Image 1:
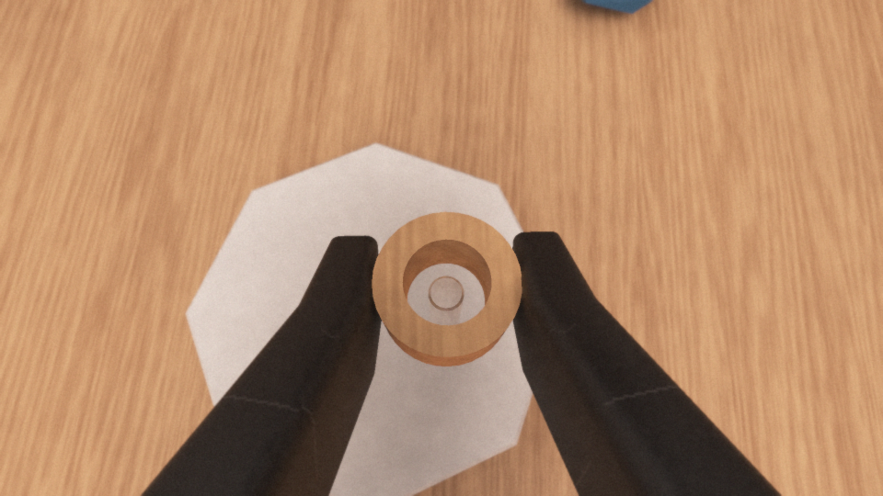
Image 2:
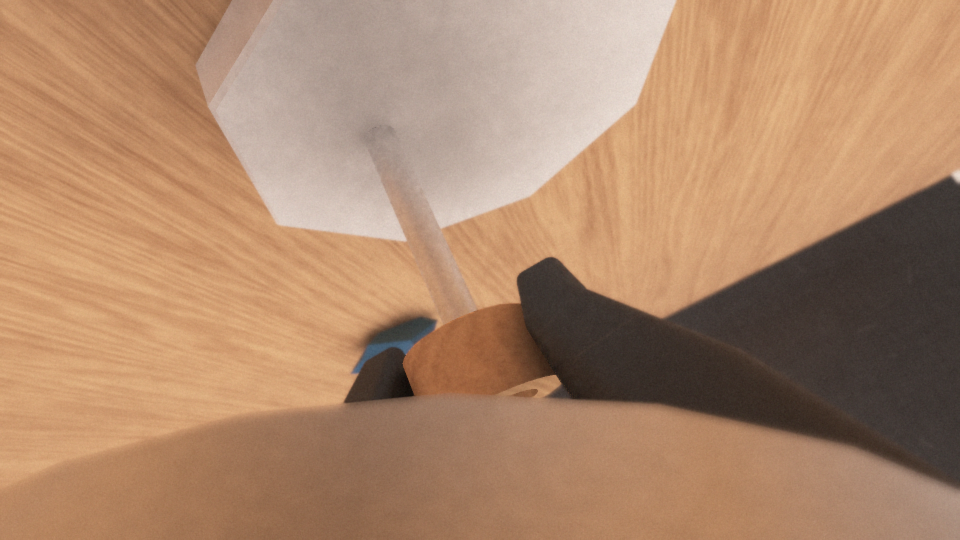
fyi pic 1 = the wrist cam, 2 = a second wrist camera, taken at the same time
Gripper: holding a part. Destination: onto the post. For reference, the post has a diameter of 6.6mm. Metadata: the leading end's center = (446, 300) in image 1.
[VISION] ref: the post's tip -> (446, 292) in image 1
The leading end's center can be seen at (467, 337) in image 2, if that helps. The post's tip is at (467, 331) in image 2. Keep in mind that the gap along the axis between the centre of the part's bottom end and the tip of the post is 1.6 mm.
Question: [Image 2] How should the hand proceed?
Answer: It's lined up and straight, so slide it straight on.
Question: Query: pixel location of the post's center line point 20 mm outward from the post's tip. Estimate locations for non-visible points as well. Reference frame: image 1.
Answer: (448, 259)
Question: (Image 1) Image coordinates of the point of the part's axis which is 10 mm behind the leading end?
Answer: (446, 286)
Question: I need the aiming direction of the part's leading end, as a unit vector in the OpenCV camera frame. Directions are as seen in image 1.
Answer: [0.00, 0.31, 0.95]
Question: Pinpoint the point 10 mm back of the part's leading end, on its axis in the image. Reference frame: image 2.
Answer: (491, 392)
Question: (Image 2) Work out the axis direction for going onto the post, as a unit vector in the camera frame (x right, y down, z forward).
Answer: [-0.40, -0.84, 0.38]
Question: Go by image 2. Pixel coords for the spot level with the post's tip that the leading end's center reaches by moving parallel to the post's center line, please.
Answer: (463, 329)
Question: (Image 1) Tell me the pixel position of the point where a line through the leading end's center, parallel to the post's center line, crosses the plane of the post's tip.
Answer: (445, 302)
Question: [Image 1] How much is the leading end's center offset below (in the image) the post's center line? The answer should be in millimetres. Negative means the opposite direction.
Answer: +2
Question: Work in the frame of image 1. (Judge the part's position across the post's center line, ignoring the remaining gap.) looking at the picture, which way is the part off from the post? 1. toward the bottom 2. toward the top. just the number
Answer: 1
